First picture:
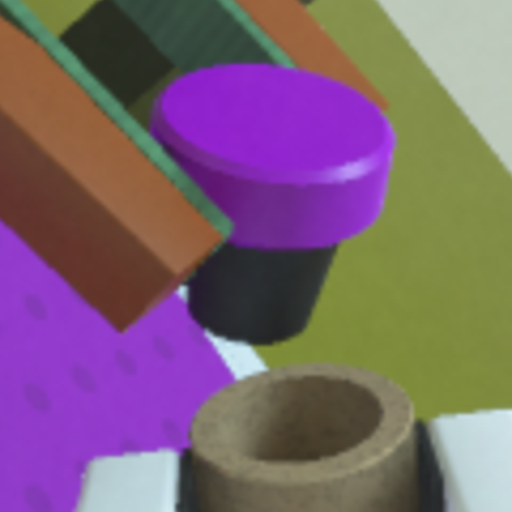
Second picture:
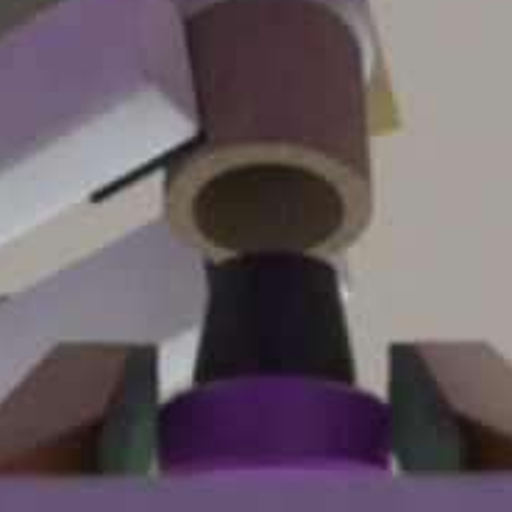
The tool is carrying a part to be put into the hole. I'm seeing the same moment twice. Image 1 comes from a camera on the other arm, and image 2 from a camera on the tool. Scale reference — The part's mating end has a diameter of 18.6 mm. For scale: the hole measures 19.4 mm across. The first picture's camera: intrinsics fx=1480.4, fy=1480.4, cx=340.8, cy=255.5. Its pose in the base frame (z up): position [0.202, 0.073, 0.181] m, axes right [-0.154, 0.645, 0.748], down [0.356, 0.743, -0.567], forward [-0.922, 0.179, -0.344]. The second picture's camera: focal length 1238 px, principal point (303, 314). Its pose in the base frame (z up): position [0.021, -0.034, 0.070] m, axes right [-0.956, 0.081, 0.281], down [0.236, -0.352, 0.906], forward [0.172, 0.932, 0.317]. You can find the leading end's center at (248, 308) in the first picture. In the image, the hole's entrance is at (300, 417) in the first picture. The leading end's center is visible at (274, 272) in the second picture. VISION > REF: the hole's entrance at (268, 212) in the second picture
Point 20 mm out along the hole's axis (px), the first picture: (282, 263)
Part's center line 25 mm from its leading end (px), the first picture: (275, 116)
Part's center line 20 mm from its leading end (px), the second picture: (274, 442)
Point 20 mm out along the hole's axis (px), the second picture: (269, 347)
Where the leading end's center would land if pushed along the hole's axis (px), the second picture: (273, 183)
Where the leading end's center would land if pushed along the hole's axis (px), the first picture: (261, 407)
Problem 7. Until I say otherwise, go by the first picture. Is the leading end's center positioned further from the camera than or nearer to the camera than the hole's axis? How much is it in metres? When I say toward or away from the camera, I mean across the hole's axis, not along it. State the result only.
Further, 0.0035 m
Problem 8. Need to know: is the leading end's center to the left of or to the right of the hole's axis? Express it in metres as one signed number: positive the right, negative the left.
-0.0044
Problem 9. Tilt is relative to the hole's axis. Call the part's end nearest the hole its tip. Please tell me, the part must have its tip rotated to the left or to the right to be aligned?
To the right.
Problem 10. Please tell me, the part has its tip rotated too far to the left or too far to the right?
Too far to the left.
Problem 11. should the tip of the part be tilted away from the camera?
no
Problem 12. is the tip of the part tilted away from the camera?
yes
